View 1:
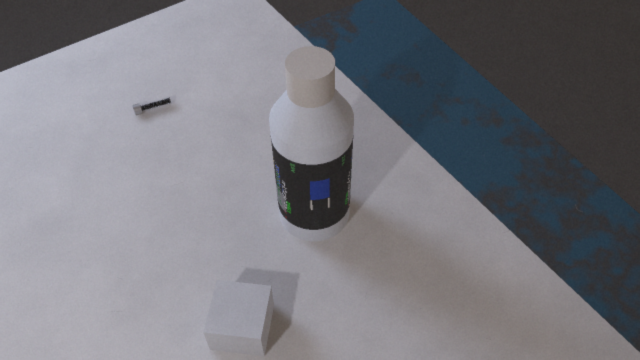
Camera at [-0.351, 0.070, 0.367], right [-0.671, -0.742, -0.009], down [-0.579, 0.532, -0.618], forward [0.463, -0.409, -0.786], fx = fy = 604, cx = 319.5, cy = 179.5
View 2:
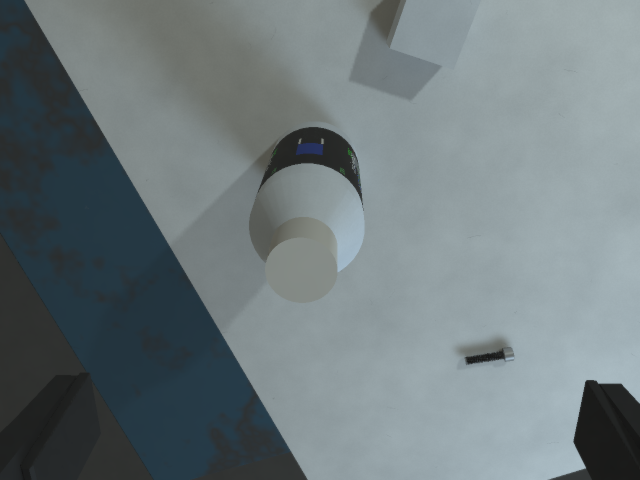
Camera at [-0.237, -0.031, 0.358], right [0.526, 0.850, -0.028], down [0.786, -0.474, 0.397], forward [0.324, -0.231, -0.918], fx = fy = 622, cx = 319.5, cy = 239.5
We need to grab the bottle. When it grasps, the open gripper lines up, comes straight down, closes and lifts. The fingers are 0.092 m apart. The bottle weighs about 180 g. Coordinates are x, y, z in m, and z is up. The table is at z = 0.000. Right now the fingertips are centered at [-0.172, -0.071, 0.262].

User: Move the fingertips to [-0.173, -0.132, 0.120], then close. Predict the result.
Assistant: A finger hits the bottle on the way in.

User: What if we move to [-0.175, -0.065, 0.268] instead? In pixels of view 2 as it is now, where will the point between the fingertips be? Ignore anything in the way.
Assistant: [351, 405]

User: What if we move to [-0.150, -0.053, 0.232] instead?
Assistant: [445, 360]

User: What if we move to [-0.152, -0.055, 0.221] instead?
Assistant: [430, 330]

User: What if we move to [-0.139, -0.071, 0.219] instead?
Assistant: [399, 391]

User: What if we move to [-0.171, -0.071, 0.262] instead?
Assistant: [338, 411]

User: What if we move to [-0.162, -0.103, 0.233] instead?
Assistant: [246, 415]

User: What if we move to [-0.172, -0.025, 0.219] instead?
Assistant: [499, 212]
